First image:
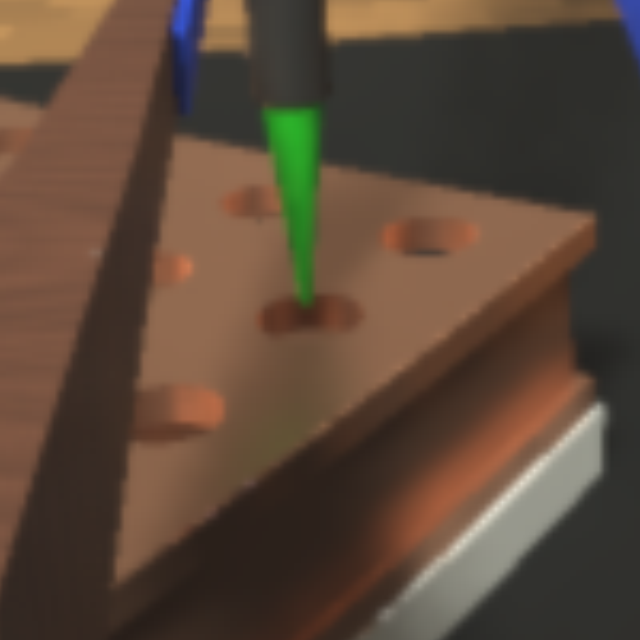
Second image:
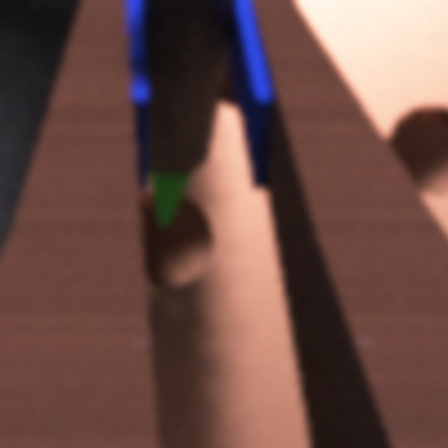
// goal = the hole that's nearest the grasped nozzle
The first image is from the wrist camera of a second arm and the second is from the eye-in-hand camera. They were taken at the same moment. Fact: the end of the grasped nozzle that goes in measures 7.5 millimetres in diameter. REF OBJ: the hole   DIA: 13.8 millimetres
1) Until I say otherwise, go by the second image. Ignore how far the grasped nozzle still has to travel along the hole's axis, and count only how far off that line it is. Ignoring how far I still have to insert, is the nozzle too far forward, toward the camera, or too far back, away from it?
It's too far back.
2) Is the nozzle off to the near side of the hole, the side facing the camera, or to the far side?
far
